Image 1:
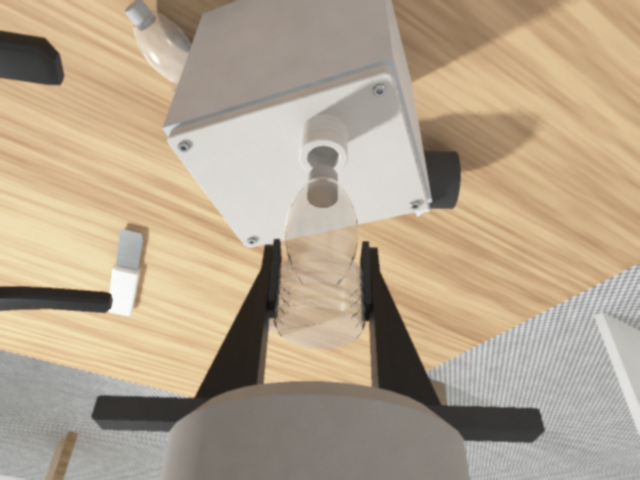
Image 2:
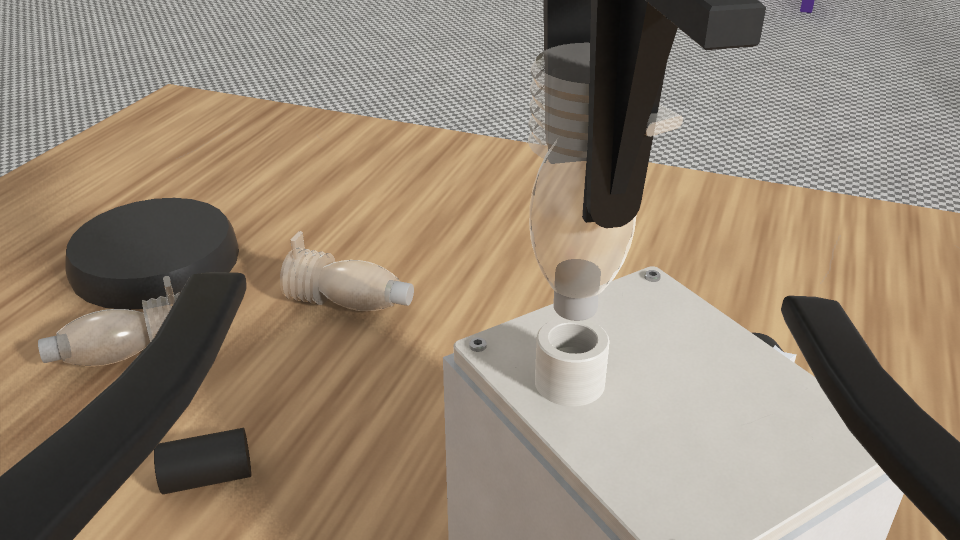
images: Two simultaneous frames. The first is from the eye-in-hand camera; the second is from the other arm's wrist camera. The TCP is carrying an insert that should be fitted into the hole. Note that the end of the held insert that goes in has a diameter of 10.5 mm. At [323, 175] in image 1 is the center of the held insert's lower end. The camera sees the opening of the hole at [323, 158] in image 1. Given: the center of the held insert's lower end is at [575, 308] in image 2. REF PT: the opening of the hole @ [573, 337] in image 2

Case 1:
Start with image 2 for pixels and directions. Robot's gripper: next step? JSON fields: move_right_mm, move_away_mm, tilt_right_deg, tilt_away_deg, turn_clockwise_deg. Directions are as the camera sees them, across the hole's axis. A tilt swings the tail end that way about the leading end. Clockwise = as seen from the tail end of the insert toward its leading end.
{"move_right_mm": 0.0, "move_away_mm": 0.0, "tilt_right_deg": 0, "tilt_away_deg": 0, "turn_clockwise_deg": 0}
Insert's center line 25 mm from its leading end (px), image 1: [321, 229]
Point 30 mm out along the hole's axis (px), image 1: [321, 220]
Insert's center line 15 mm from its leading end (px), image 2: [579, 255]
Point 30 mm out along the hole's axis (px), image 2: [581, 233]
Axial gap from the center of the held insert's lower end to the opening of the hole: 9.0 mm
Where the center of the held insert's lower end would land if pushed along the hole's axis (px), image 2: [573, 337]
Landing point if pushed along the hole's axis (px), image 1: [323, 158]
